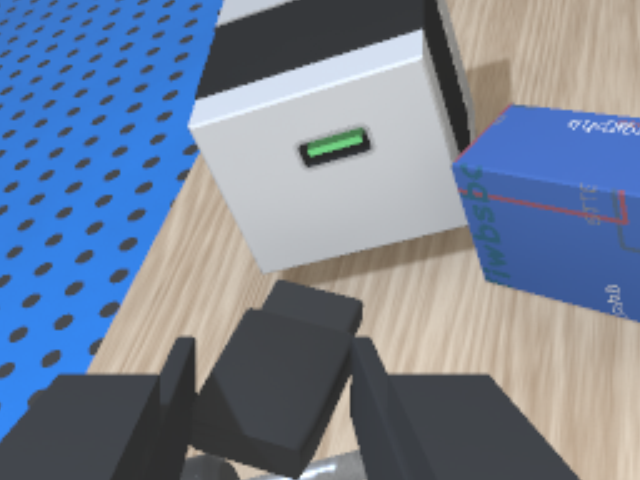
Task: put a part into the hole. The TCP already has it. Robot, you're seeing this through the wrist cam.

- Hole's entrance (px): [334, 147]
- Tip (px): [319, 300]
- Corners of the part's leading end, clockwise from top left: [276, 277], [364, 299], [361, 324], [276, 302]
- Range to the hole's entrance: 26.1 cm
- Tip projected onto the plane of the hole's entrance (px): [341, 105]
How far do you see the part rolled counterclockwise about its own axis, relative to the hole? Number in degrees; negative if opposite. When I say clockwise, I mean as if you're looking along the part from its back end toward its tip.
-22
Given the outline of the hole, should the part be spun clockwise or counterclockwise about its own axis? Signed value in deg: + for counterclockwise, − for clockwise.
22
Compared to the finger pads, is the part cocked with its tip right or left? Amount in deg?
21 degrees right
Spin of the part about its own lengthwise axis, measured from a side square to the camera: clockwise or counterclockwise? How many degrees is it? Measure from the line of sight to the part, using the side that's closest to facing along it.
18 degrees counterclockwise
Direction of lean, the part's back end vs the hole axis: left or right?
Left
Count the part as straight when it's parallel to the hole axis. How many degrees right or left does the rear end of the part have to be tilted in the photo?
15° right.
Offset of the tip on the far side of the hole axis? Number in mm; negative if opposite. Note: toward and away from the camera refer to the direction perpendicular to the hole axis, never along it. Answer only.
-13
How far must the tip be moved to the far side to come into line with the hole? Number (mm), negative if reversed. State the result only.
13
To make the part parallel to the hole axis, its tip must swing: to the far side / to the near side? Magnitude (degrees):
3 degrees to the far side
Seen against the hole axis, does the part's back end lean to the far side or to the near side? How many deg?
3 degrees to the far side
